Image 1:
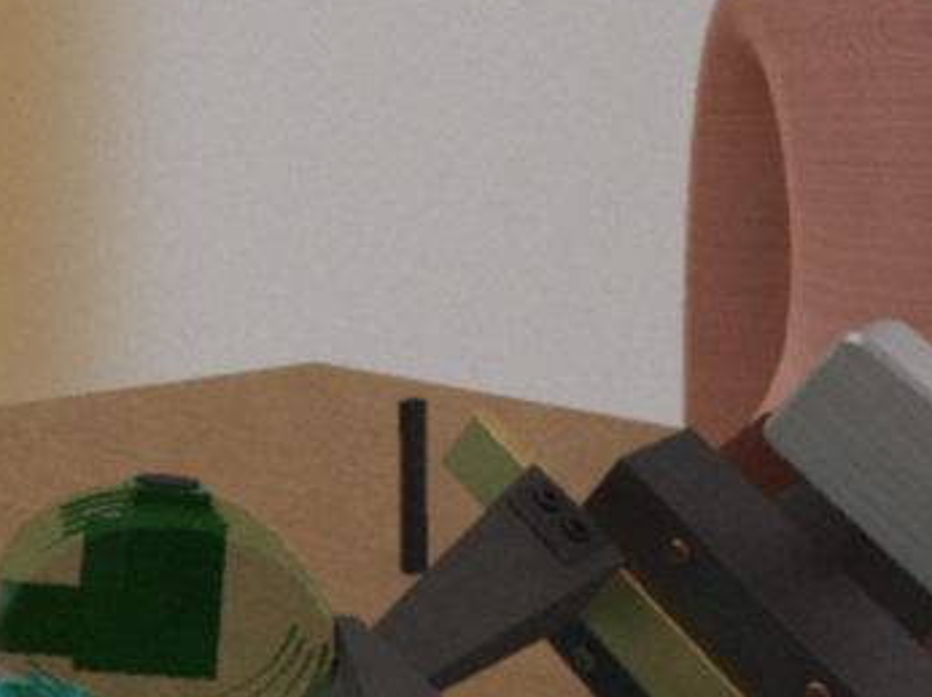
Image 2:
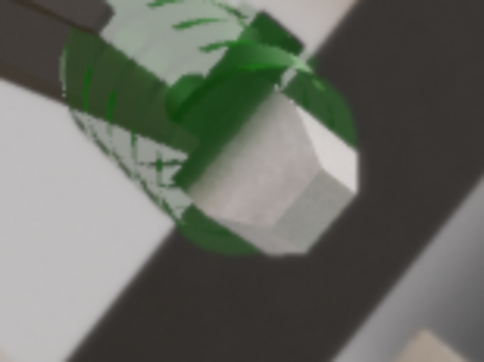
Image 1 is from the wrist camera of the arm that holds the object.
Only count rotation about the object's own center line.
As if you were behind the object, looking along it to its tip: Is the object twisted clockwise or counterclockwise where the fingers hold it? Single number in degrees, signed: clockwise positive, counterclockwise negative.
5
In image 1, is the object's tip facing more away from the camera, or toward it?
Away
